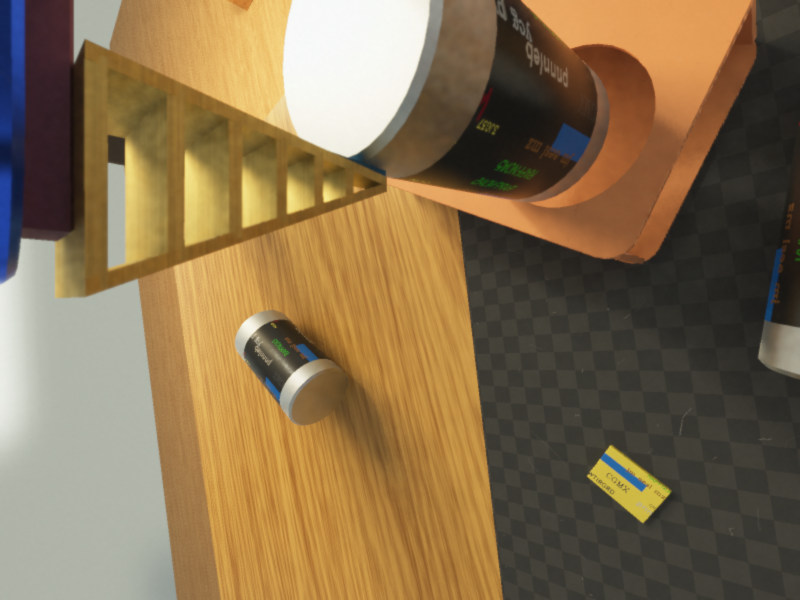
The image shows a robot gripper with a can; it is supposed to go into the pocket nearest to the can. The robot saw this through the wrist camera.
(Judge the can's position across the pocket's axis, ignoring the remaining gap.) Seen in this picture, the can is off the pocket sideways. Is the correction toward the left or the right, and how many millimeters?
Toward the right, 9.9 mm

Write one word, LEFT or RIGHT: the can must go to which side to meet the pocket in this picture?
RIGHT

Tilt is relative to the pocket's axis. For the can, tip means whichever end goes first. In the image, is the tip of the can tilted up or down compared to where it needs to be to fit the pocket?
up

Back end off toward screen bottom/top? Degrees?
Toward screen bottom, 3.8°

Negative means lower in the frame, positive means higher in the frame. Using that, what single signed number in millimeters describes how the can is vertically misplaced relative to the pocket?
-1.3 mm

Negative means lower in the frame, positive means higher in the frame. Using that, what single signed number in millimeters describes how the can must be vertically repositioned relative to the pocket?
+1.3 mm
